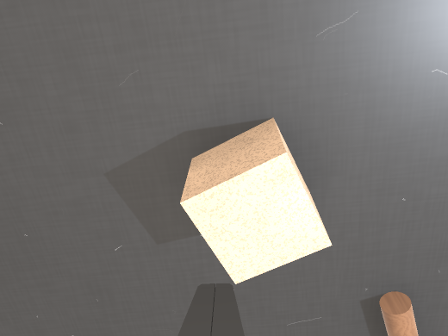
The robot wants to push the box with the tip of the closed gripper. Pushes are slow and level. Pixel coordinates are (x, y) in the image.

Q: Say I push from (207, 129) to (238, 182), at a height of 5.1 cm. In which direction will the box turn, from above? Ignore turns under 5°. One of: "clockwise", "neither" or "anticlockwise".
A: neither
